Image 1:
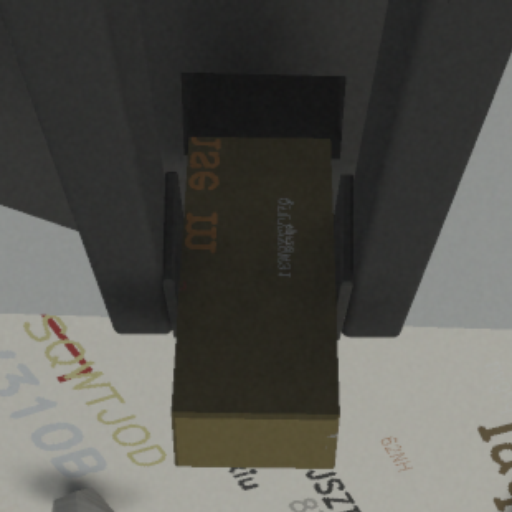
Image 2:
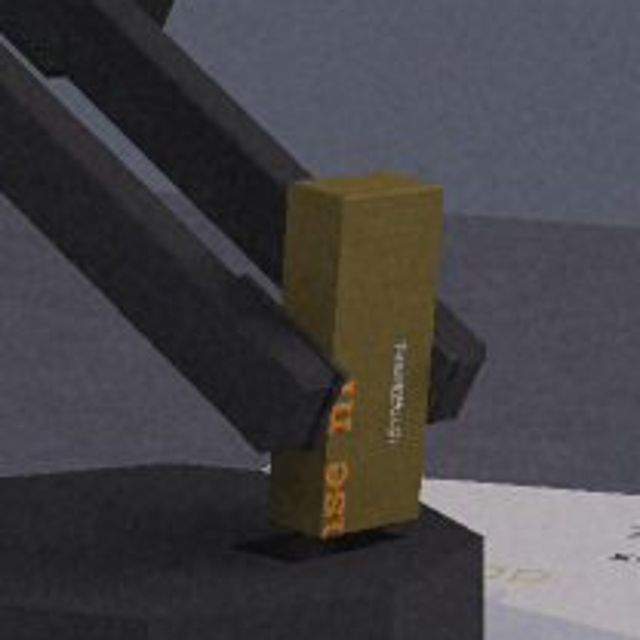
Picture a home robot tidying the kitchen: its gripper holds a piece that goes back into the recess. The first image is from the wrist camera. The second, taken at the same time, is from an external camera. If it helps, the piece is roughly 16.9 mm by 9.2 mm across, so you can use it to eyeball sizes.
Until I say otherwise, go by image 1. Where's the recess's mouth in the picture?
(262, 116)
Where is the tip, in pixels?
(259, 165)
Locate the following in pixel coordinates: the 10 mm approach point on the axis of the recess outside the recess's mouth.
(259, 167)
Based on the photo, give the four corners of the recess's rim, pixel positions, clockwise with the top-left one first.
(180, 72), (346, 76), (340, 159), (183, 154)
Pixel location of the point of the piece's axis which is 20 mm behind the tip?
(257, 284)
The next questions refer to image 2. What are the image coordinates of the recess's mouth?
(317, 542)
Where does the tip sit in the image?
(343, 522)
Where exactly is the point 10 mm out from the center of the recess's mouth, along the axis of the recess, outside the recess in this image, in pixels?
(317, 463)
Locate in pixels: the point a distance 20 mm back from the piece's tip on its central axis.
(354, 364)
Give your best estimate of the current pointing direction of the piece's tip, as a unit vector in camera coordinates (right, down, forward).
[-0.12, 0.95, 0.29]
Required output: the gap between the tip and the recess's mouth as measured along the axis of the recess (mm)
3
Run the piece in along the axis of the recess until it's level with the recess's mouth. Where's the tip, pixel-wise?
(343, 548)
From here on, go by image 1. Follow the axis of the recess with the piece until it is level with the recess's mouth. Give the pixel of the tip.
(260, 148)
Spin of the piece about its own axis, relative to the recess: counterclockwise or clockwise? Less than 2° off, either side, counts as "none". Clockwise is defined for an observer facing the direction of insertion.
none
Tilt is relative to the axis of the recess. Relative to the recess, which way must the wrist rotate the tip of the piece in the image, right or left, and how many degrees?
Right, 2 degrees
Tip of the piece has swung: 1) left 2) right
1
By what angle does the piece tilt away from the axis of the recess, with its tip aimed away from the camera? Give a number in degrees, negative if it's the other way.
-4
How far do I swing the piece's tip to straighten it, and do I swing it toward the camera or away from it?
4°, away from the camera
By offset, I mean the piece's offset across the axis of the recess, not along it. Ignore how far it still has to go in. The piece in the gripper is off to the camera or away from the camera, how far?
Away from the camera, 5 mm.
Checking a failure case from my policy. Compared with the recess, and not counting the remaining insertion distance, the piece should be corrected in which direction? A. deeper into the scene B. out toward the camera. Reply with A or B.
B
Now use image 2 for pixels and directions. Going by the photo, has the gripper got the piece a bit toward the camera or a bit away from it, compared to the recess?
A bit toward the camera, 3 mm.
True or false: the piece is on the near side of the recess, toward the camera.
True
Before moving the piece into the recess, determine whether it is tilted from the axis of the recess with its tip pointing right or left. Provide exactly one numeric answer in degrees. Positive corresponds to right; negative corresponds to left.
-4
